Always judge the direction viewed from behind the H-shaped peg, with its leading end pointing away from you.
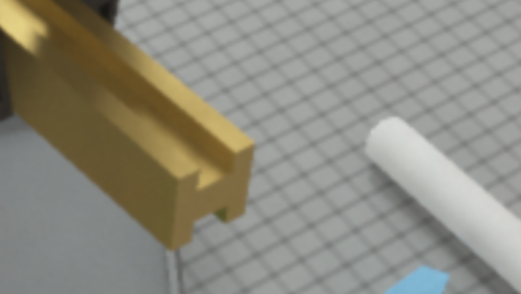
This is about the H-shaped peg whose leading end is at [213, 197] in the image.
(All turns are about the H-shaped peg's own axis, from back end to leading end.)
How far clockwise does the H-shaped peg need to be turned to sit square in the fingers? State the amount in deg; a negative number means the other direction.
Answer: 9
